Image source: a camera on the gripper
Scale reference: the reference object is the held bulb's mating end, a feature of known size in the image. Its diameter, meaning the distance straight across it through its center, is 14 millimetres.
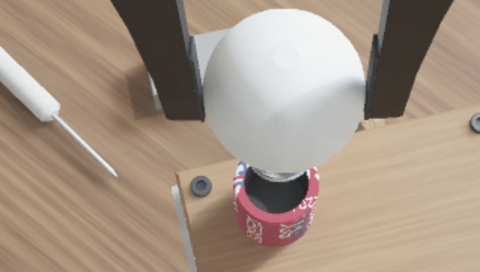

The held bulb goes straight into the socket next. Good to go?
Yes. It's lined up and straight, so slide it straight in.
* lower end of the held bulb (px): [278, 151]
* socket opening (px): [276, 182]
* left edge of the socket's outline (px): [243, 179]
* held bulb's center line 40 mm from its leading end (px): [285, 70]
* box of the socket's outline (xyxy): [243, 152, 308, 213]
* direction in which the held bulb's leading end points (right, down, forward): [-0.02, 0.28, 0.96]
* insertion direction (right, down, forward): [-0.02, 0.28, 0.96]
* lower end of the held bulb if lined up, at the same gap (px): [279, 150]
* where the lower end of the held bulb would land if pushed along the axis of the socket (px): [276, 183]
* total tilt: 0°
